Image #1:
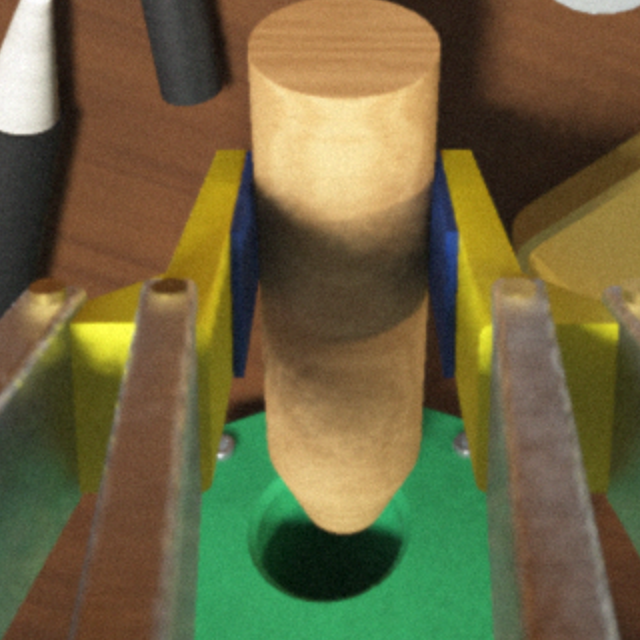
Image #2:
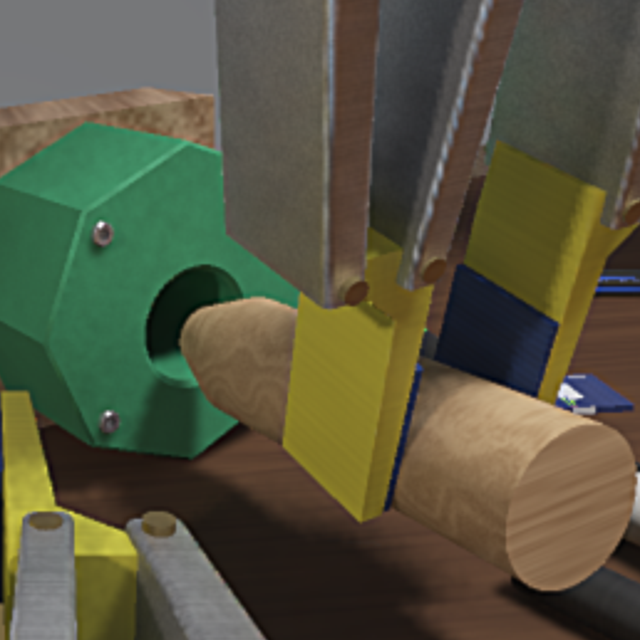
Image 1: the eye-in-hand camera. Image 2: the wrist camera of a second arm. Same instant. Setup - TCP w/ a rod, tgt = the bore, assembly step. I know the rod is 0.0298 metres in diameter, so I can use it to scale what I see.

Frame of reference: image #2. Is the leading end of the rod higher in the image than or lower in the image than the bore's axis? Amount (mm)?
lower, 1.3 mm
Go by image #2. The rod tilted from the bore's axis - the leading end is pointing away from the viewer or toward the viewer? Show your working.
If it were straight, the rod would be seen about 43° from end-on
It's seen about 37° from end-on
Its back end leans 43 - 37 = 6° toward the viewer, so its leading end points away from the viewer
Answer: away
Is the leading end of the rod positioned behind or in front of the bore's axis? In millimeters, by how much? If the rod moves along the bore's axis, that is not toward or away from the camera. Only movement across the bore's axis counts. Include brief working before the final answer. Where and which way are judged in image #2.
Image #2: leading end at (207, 337), bore at (195, 326)
Image #1: leading end at (344, 496), bore at (329, 526)
Let g be the gap along the axis, d the offset away from image #2's camera, and s the offset downward in image #2
s ≈ 1.3 mm
In image #2 it looks 3.9 mm out along the axis: 0.67 g + 0.74 d = 3.9
In image #1 it looks 3.8 mm across the axis (right is positive): -0.74 d + 0.67 s = 3.8
Solving: g = 10.2 mm, d = -4.0 mm
Answer: in front, 4.0 mm
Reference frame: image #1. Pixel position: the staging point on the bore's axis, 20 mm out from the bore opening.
(319, 459)
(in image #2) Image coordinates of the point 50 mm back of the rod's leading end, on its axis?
(338, 398)
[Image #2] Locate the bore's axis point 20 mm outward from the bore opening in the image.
(245, 347)
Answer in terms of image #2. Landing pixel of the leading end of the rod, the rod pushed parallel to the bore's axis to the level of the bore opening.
(183, 327)
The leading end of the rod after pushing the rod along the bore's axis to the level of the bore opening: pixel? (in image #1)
(348, 529)
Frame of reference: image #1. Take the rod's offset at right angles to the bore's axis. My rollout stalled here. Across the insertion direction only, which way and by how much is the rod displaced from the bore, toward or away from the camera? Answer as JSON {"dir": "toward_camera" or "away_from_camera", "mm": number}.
{"dir": "toward_camera", "mm": 1.6}
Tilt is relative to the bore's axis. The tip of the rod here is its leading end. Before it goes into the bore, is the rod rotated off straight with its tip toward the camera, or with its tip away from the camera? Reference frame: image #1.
It's rotated with its tip away from the camera.
